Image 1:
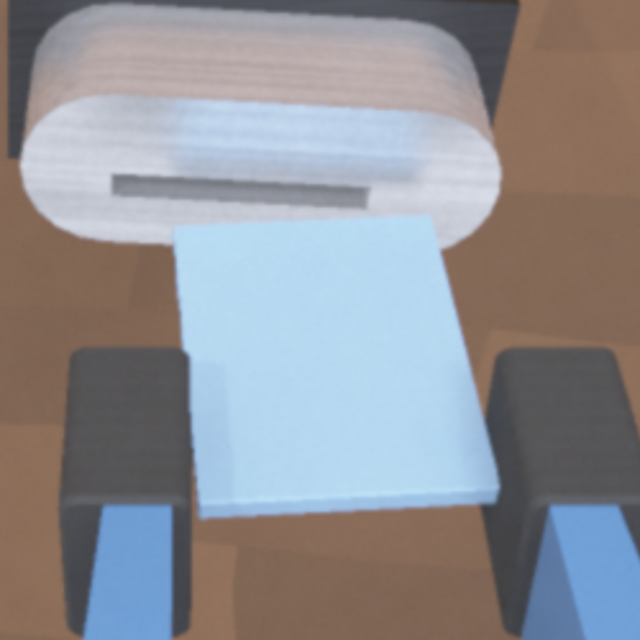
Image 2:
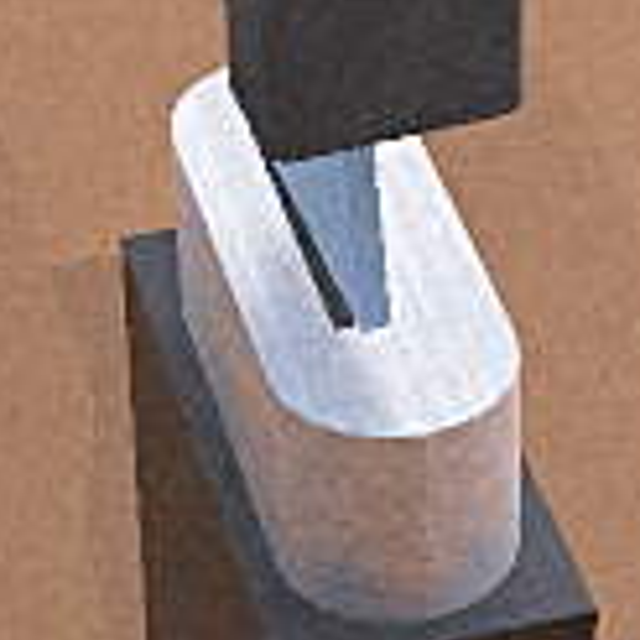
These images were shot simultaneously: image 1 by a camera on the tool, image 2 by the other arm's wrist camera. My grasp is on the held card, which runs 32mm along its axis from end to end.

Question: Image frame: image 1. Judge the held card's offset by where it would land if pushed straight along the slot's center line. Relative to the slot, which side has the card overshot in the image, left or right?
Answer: Right
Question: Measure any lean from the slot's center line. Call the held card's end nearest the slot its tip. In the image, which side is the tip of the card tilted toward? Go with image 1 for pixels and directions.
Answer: Left
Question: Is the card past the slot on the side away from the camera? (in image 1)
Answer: Yes
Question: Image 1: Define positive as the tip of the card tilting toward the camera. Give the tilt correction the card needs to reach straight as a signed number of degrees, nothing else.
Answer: -5
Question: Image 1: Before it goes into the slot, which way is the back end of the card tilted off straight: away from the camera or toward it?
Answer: The back end is tilted 5° away from the camera.
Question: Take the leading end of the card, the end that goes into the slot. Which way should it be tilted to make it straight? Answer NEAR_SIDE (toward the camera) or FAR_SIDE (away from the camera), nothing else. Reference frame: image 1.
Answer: FAR_SIDE
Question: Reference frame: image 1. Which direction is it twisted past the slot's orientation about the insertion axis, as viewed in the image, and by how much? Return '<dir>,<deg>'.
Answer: counterclockwise,4
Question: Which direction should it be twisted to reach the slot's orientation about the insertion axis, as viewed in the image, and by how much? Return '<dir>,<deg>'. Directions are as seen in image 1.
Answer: clockwise,4
